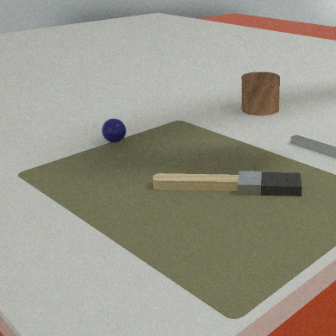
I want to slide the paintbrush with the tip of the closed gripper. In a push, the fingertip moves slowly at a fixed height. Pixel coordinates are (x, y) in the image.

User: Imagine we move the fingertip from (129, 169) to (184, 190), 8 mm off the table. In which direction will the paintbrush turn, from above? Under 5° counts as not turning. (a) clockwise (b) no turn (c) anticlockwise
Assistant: c
